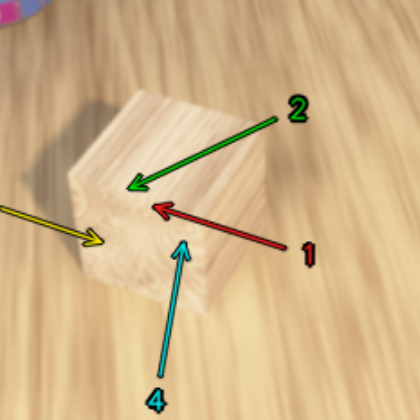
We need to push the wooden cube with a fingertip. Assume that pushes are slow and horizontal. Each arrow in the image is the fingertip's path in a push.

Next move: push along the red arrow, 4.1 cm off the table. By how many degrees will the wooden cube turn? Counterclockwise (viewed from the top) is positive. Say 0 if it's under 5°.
-38
